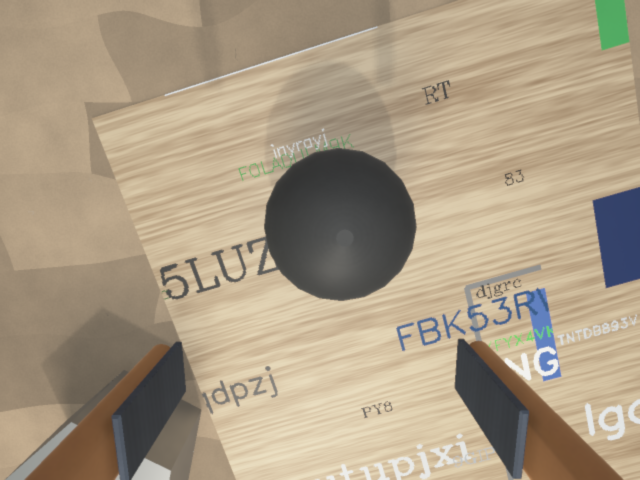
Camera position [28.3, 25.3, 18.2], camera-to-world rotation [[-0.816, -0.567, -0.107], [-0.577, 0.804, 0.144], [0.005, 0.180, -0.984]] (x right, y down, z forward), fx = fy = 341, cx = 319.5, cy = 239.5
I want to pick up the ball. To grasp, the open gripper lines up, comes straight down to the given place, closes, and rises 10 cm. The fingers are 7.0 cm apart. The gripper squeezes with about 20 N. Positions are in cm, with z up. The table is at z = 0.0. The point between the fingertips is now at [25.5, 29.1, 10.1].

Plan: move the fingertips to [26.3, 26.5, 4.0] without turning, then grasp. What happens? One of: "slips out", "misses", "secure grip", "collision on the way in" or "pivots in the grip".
secure grip

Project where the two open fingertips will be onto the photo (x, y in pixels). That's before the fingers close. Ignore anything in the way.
[255, 230] and [422, 228]
